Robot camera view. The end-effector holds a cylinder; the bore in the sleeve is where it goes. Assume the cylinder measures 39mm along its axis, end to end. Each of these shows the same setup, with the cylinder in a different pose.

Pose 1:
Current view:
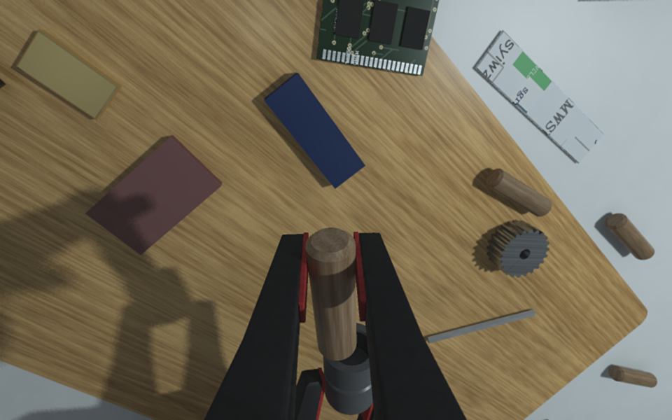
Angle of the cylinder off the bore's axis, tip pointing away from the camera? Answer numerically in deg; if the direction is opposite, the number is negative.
2
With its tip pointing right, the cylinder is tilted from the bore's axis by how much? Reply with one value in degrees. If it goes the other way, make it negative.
2
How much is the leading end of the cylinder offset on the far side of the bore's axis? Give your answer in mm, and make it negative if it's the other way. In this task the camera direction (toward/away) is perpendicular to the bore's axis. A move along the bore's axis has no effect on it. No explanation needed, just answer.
-0.1
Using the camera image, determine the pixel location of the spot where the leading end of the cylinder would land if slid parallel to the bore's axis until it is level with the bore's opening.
(337, 345)
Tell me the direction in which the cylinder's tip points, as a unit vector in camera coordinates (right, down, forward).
[0.04, 0.80, 0.60]

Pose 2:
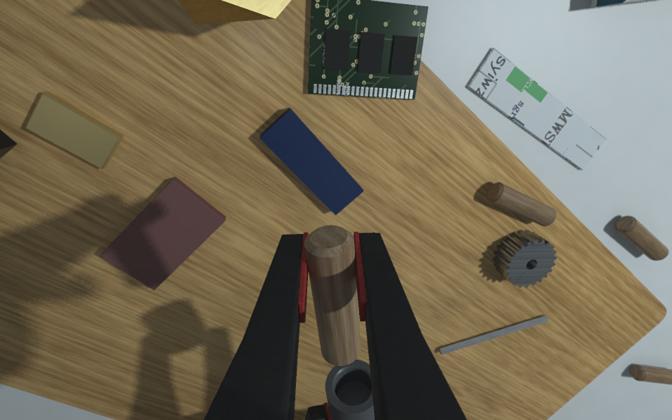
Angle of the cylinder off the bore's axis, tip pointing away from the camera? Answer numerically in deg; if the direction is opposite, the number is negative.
-3
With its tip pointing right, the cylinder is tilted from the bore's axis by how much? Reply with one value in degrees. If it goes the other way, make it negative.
0
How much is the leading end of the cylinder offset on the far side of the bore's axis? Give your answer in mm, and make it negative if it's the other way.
2.2
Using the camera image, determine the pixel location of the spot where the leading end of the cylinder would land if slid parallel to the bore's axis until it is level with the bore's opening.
(344, 378)
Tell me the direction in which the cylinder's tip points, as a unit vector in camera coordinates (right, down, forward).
[0.08, 0.84, 0.54]

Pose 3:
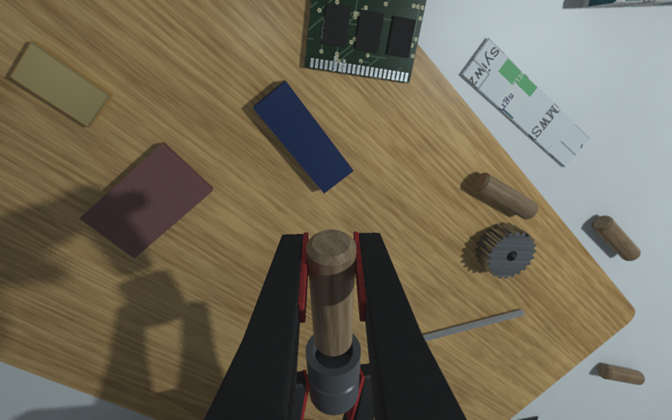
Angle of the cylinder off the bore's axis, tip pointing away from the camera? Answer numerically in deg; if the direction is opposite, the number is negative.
5
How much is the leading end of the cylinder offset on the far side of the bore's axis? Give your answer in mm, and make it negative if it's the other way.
-0.1
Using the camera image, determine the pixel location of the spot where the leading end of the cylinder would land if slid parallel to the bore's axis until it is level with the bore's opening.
(333, 349)
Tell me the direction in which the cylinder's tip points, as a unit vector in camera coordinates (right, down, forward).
[0.00, 0.77, 0.64]

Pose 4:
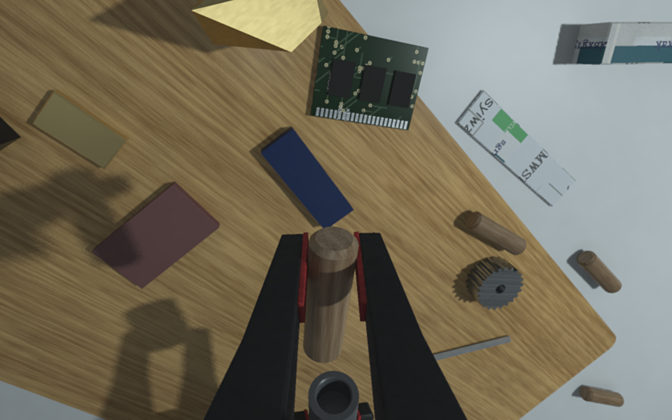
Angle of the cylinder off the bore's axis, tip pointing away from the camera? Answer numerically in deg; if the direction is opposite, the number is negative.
0
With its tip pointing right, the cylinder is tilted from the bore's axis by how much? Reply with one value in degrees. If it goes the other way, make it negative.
-3
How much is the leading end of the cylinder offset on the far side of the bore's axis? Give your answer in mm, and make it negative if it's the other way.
0.0
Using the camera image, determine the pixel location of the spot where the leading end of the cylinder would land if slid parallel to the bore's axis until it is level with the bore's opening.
(322, 394)
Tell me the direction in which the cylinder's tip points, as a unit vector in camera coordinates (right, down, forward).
[-0.09, 0.82, 0.57]

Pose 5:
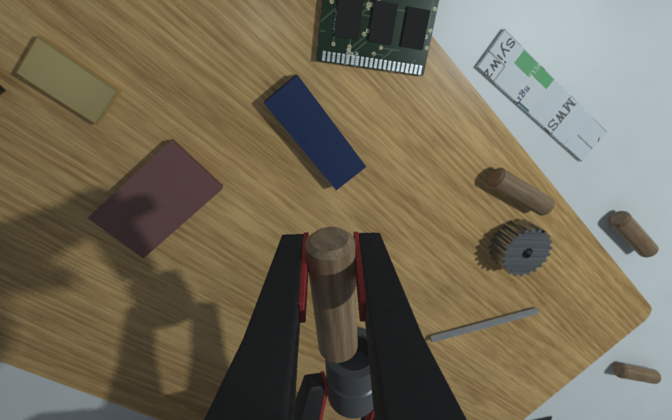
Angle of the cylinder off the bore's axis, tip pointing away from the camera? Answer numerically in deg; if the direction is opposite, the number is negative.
0
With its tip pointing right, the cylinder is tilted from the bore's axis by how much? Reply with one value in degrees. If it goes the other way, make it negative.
2
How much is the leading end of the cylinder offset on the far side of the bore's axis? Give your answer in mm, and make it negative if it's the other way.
-0.4
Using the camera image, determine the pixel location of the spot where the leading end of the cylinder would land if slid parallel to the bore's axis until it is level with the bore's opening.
(338, 351)
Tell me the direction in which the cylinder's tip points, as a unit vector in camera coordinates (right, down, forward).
[0.05, 0.82, 0.58]

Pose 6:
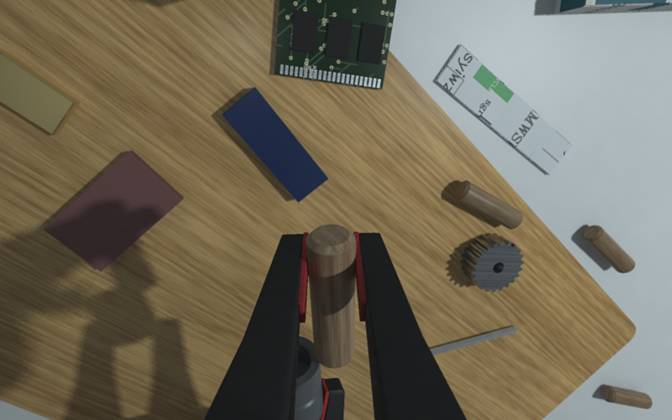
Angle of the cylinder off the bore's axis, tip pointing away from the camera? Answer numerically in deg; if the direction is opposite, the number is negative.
0
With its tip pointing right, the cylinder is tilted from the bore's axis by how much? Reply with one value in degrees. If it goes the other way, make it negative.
0
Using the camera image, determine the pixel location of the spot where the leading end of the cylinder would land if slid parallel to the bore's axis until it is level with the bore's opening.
(334, 355)
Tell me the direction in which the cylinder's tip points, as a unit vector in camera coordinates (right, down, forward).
[0.02, 0.86, 0.52]

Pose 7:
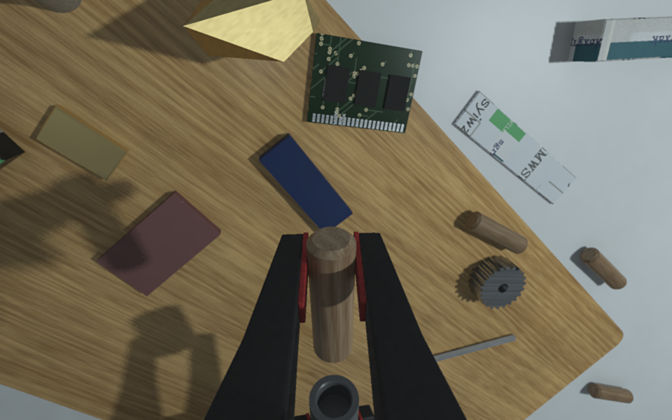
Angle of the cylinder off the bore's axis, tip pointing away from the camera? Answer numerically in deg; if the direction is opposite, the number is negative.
0
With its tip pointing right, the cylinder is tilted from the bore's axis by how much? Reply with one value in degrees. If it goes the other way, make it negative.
0
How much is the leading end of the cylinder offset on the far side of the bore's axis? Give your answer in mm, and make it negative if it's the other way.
0.0
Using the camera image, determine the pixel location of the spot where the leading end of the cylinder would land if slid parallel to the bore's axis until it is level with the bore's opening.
(334, 398)
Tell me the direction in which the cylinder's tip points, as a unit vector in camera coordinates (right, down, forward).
[0.01, 0.82, 0.58]
